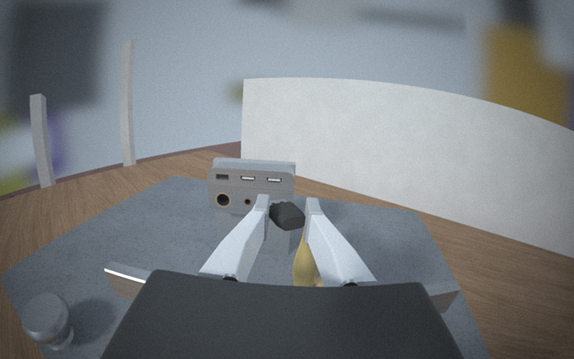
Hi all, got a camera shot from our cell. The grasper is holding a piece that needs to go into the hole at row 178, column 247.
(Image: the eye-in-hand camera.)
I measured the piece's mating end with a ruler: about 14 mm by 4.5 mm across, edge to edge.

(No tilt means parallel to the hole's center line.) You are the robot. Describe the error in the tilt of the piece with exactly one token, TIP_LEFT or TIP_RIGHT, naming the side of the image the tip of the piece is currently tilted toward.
TIP_LEFT

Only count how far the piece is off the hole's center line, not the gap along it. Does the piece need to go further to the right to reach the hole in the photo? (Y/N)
N

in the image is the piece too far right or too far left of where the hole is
too far right

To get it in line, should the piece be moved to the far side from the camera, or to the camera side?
To the far side from the camera, 17 mm.
